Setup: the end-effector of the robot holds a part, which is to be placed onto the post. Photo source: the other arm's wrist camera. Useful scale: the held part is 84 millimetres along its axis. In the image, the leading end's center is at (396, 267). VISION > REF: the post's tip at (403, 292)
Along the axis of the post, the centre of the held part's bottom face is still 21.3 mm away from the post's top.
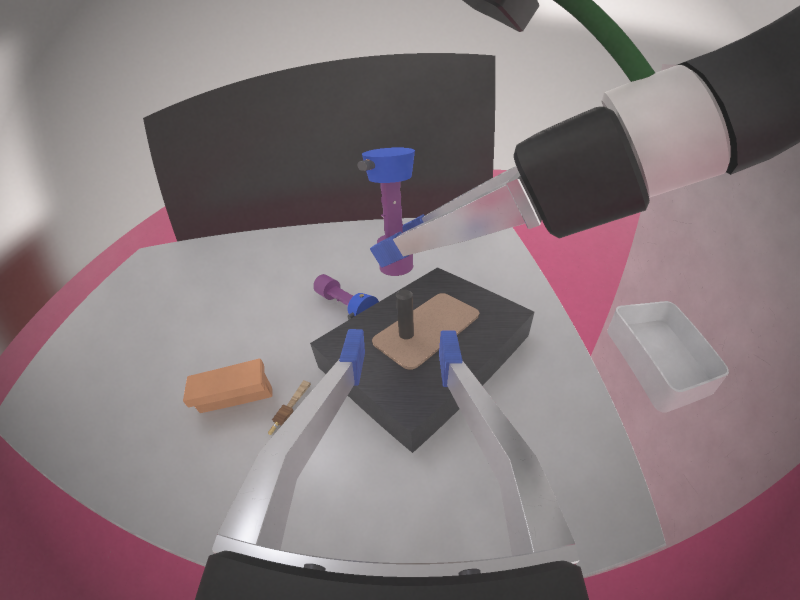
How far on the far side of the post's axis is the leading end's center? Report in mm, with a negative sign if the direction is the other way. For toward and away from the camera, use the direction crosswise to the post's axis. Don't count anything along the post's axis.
2.4
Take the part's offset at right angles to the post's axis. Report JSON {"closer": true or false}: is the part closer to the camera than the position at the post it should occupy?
{"closer": false}
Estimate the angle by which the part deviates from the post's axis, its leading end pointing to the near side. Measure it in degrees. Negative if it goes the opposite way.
0
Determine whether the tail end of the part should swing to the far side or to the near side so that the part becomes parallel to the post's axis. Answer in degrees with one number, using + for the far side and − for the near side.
0
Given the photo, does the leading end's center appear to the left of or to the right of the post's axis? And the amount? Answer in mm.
4.3 mm left
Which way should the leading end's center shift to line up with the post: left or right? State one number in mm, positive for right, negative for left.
4.3
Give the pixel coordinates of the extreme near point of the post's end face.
(404, 296)
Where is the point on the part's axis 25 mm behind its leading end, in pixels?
(394, 236)
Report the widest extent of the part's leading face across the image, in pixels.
34
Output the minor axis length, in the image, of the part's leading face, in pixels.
17
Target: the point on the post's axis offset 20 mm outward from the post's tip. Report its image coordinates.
(402, 270)
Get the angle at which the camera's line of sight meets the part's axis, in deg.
60
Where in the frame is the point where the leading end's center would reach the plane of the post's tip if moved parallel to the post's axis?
(398, 291)
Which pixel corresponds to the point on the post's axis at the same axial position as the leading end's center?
(402, 268)
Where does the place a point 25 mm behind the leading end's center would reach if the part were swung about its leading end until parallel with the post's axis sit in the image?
(394, 236)
